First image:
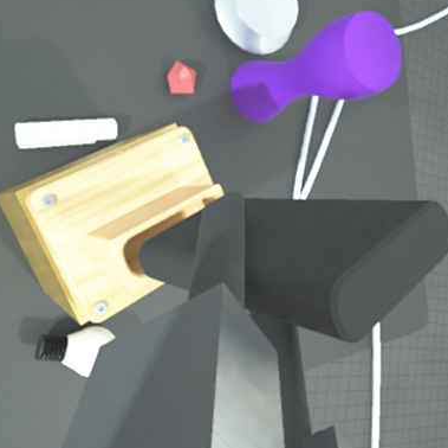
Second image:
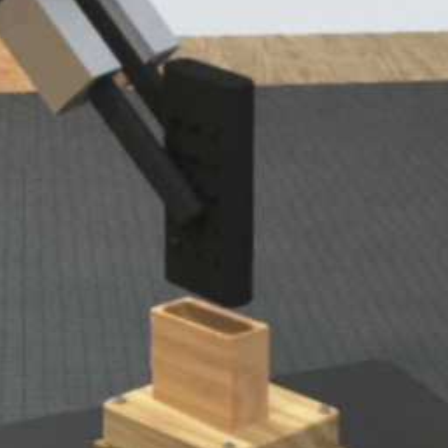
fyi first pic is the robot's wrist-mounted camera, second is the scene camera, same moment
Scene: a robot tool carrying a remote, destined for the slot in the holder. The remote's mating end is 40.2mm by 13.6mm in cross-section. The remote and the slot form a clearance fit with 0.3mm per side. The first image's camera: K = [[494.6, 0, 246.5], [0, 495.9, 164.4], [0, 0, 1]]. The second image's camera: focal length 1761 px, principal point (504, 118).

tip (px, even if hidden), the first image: (190, 236)
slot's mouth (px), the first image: (178, 234)
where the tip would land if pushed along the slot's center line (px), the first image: (178, 234)
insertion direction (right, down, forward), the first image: [-0.52, 0.06, 0.85]
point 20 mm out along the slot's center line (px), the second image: (208, 265)
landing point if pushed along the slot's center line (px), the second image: (208, 317)
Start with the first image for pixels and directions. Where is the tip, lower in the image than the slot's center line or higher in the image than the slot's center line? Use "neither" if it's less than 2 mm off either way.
neither
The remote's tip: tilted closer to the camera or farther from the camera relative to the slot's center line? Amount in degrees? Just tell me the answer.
5 degrees closer
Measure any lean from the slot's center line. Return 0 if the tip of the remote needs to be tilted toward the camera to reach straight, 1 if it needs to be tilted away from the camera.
1
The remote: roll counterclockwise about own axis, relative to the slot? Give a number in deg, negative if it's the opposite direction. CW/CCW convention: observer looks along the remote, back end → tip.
0
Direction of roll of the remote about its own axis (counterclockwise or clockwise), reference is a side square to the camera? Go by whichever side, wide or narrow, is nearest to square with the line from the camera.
counterclockwise
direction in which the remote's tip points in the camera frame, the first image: [-0.59, 0.05, 0.81]
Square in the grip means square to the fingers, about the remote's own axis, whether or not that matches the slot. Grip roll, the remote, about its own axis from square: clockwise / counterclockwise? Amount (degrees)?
15 degrees clockwise
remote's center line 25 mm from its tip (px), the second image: (208, 227)
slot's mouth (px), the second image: (208, 317)
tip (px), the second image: (208, 290)
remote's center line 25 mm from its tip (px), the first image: (232, 242)
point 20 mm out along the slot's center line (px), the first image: (203, 238)
